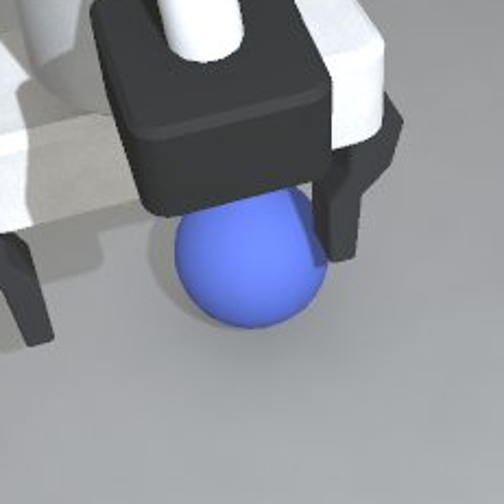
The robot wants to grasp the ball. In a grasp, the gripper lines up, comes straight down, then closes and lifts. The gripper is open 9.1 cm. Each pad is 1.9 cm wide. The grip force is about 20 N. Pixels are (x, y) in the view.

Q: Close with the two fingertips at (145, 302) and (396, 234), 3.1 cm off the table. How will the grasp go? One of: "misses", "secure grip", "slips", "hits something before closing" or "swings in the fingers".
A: secure grip
